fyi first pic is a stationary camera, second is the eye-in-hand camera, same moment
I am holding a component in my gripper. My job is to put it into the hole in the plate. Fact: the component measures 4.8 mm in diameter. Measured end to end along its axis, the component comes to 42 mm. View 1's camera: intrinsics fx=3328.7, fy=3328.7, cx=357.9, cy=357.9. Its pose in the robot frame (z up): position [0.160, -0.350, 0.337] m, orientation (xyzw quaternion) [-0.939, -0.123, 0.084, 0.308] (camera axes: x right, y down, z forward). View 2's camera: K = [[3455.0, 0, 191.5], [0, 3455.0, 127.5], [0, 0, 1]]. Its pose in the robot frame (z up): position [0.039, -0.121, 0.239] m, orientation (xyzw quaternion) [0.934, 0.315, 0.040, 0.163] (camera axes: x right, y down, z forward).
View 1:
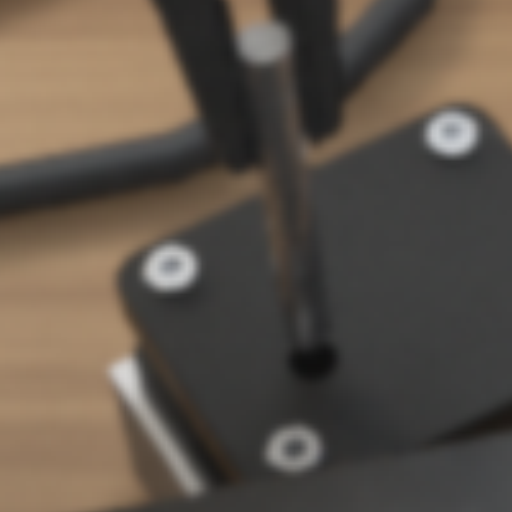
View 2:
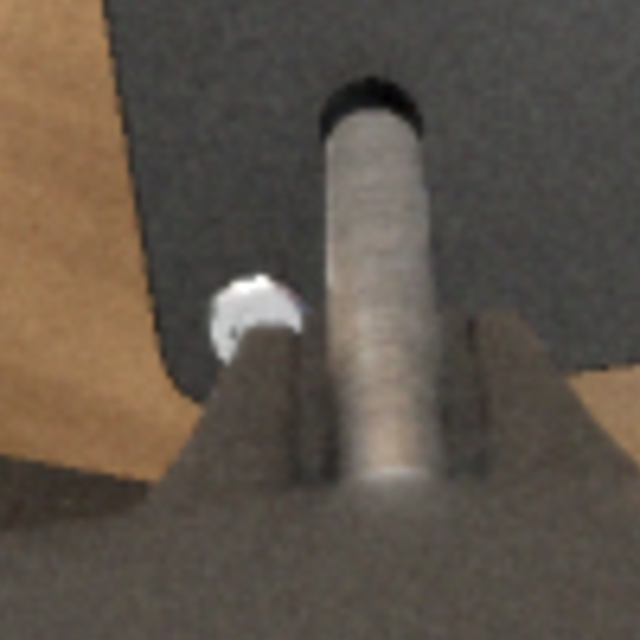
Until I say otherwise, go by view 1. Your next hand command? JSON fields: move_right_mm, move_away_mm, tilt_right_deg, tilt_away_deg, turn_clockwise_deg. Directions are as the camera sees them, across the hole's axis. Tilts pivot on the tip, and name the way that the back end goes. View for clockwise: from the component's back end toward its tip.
{"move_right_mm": 0.0, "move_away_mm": -0.1, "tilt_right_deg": 0, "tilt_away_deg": 0, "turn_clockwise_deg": 0}
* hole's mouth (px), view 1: [313, 359]
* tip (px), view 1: [308, 330]
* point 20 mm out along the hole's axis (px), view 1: [293, 234]
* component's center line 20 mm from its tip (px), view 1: [288, 201]
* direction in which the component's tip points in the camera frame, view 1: [0.08, 0.60, 0.80]
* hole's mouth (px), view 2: [370, 126]
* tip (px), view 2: [372, 155]
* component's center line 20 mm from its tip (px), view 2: [382, 307]
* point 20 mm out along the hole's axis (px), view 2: [379, 270]
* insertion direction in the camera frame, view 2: [0.03, -0.33, 0.94]
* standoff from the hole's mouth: 0.5 cm
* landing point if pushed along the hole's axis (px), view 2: [370, 124]
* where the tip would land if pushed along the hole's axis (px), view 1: [312, 359]
